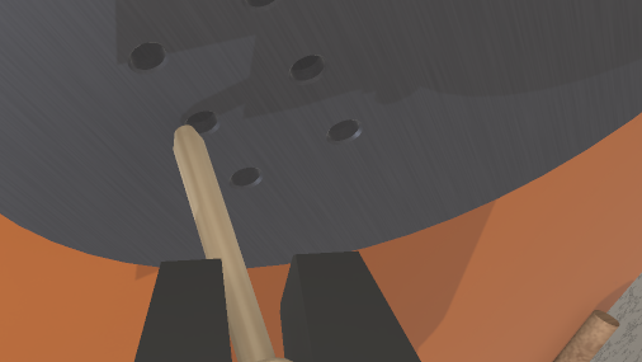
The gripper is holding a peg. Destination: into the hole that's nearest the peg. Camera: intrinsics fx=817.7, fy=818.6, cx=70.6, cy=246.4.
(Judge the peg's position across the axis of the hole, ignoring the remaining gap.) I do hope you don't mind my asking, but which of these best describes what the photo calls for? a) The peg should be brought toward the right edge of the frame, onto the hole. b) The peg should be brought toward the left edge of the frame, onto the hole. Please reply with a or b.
a

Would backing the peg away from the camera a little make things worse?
No

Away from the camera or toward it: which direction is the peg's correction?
Away from the camera.

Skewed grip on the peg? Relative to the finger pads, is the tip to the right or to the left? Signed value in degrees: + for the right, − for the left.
-11

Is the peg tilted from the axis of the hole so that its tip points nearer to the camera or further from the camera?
nearer

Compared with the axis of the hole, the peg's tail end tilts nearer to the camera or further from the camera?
further
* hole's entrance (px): x=202, y=124
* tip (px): x=184, y=131
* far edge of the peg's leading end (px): x=185, y=137
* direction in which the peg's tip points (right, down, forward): [-0.17, -0.84, 0.51]
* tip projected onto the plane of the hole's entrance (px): x=181, y=122
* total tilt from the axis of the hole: 4°
